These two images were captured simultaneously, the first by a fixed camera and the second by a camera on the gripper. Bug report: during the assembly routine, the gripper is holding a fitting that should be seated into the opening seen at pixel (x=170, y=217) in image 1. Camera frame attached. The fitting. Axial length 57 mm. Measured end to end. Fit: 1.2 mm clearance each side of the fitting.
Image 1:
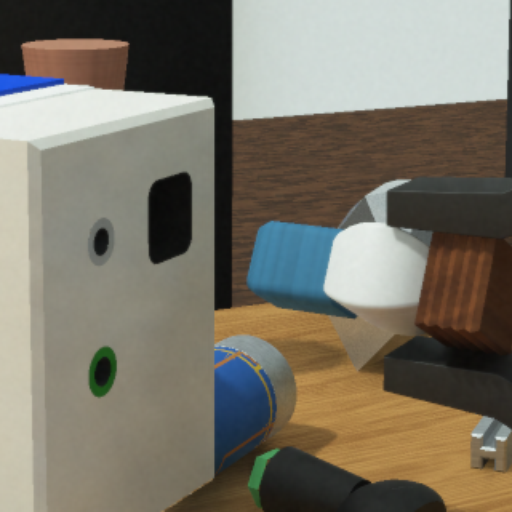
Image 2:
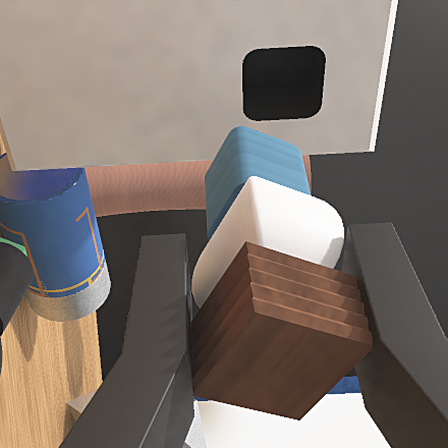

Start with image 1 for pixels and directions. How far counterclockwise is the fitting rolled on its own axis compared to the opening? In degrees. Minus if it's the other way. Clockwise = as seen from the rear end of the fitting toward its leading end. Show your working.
Across its leading end, its midline runs from (258,294) to (272,232)
Matched to the opening, that would run from (265,294) to (266,232)
So it's rolled about 27° clockwise
So: -27
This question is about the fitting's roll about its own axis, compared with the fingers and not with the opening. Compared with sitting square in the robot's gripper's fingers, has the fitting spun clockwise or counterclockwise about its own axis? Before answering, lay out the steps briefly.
Across its leading end, its midline runs from (258,294) to (272,232)
Square in the fingers, that would run from (265,294) to (266,232)
So it's rolled about 27° clockwise
So: clockwise
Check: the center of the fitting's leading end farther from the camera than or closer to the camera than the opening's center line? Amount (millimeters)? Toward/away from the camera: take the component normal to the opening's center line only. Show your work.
Image 1: leading end at (265,263), opening at (170,217)
Image 2: leading end at (251,159), opening at (283,85)
Let g be the gap along the axis, d the offset away from image 1's camera, and s the offset downward in image 1
s ≈ 7.8 mm
In image 1 it looks 23.1 mm out along the axis: 0.86 g + 0.51 d - 0.01 s = 23.1
In image 2 it looks -10.5 mm across the axis (right is positive): -0.46 d - 0.89 s = -10.5
Solving: g = 22.4 mm, d = 7.7 mm
So: 7.7 mm farther
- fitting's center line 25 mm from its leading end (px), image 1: (365,276)
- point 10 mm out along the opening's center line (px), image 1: (207,222)
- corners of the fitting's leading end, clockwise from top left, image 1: (259,223), (285,241), (272,302), (245,286)
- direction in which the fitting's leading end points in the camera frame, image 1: [-0.86, -0.07, 0.50]
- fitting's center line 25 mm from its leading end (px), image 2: (261,235)
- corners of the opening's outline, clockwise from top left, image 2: (242,49), (327,44), (320,117), (242,121)
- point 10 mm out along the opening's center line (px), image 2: (288,107)
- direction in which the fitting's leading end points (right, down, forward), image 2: [-0.03, -0.69, 0.72]
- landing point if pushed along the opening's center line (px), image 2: (244,106)
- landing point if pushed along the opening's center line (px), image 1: (182,252)
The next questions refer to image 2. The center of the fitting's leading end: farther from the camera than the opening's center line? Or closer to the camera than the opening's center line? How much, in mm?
3.8 mm farther
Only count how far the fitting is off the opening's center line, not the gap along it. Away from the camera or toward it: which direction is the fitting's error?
Away from the camera.
